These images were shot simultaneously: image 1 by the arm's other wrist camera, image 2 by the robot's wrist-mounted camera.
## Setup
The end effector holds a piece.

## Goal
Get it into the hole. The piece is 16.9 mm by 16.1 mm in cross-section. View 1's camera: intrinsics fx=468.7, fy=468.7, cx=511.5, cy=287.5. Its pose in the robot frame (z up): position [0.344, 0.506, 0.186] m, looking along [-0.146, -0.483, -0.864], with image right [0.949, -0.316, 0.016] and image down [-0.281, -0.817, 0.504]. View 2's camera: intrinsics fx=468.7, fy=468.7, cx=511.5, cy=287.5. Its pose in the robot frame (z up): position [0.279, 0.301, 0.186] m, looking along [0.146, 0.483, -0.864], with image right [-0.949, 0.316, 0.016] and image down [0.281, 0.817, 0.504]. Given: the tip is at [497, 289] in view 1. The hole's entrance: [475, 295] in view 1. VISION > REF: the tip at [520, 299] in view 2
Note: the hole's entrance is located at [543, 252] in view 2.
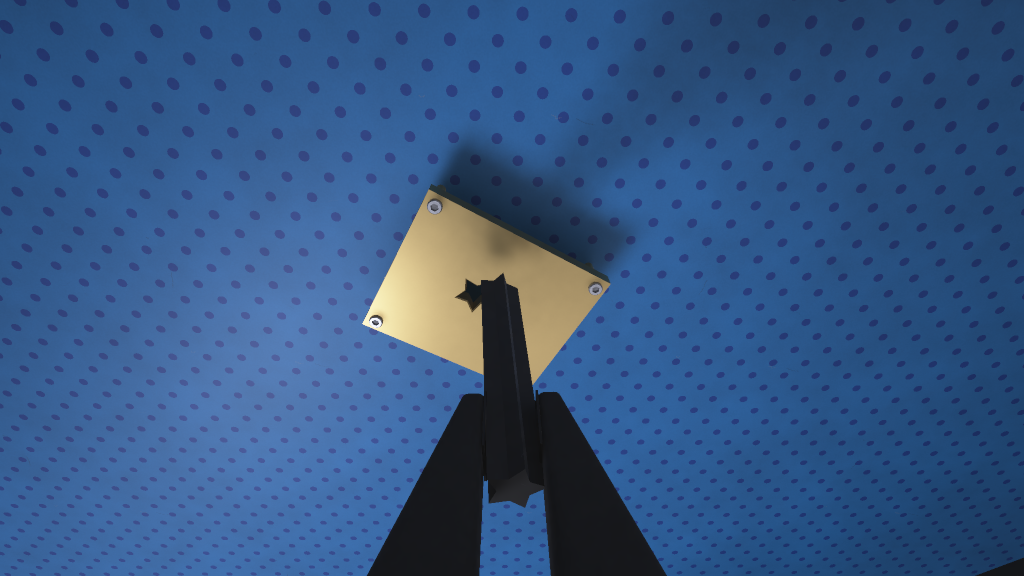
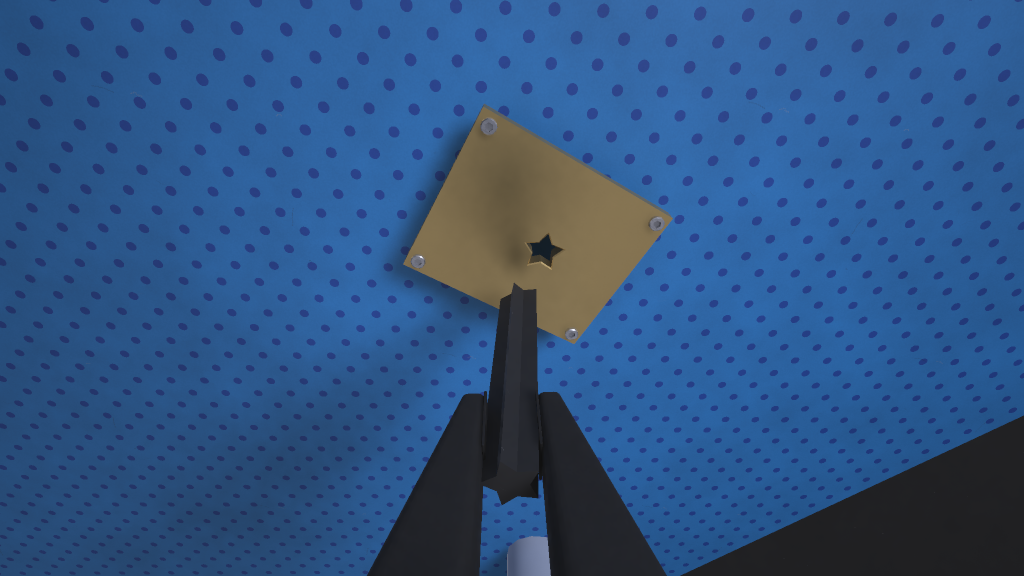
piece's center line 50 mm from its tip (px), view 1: [504, 365]
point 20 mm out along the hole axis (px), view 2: [547, 272]
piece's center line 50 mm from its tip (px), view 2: [516, 368]
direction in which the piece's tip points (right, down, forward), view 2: [0.04, -0.47, 0.88]
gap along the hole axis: 18.6 mm
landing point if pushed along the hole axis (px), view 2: [519, 279]
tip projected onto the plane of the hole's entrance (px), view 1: [498, 269]

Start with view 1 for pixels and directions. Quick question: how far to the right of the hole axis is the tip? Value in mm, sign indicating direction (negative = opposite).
10.2

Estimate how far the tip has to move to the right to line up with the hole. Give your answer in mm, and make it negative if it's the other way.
-10.2

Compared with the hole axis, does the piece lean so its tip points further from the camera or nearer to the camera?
nearer

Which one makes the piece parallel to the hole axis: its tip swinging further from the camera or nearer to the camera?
further

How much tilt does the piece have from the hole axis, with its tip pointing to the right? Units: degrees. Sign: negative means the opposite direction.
-3

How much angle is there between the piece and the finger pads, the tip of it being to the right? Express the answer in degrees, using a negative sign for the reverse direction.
-3

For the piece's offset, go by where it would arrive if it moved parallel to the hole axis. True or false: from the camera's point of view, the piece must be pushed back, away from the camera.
True

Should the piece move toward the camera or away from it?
away

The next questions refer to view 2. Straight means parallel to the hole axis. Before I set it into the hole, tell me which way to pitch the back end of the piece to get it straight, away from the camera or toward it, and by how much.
Away from the camera by 3°

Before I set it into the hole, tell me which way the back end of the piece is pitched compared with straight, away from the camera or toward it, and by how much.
Toward the camera by 3°
